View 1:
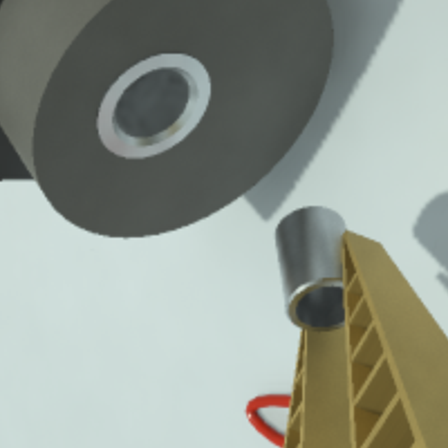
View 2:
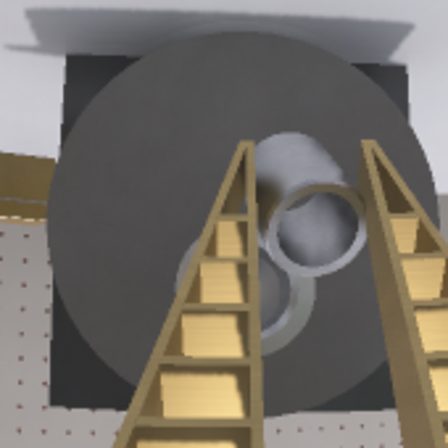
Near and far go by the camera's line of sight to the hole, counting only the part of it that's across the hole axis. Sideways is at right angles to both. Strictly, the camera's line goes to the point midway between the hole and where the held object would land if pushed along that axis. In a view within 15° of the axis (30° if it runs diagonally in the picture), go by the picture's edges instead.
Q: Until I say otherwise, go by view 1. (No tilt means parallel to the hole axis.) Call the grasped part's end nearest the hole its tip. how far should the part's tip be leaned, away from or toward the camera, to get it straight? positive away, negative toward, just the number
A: -23°
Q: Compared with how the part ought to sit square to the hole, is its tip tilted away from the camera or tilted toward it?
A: Away from the camera
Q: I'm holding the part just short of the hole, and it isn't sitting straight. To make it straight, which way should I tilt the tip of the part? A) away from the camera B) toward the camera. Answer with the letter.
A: B
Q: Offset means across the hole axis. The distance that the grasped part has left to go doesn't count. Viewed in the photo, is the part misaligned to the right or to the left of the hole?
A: Right
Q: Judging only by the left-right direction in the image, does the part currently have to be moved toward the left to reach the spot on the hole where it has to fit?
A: Yes
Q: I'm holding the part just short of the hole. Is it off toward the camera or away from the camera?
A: It's off away from the camera.
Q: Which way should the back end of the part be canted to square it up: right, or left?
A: It should be canted right.
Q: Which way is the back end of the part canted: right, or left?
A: It's canted left.
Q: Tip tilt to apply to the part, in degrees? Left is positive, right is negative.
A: +22°
